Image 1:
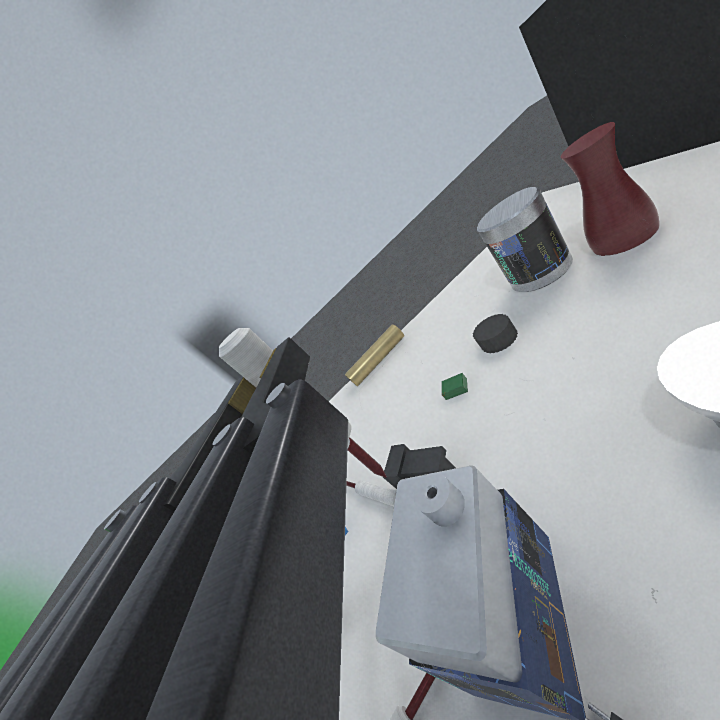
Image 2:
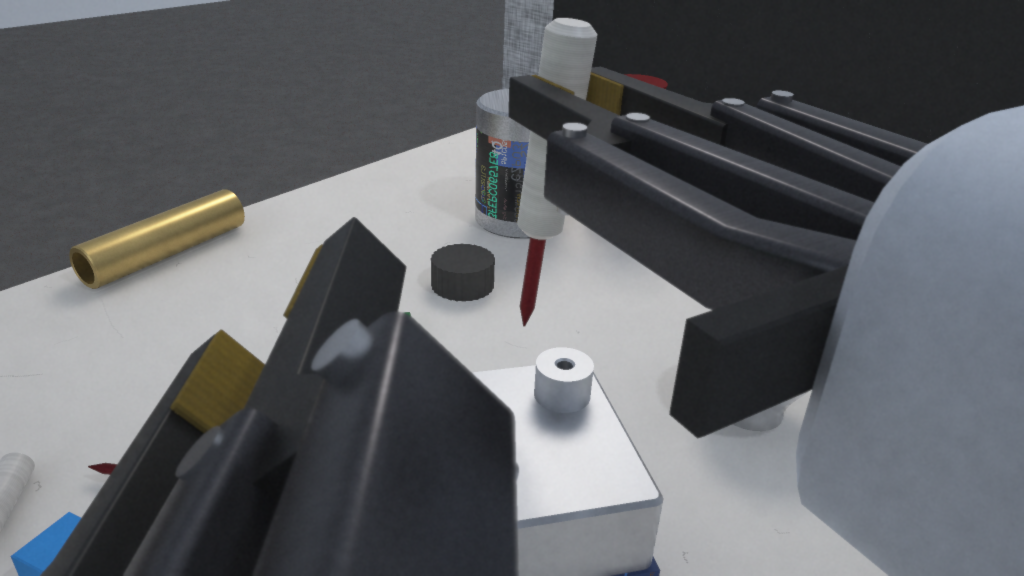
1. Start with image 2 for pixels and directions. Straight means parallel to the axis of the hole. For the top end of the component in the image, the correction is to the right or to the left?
left
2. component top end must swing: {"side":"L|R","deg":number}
{"side":"L","deg":5.0}
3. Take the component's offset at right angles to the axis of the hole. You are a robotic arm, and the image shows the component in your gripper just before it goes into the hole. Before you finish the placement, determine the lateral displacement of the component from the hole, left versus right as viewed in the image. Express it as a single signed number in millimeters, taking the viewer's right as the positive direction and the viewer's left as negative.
-13.2 mm
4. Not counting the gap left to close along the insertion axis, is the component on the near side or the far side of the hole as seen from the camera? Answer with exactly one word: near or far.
near
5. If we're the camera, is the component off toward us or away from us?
toward us
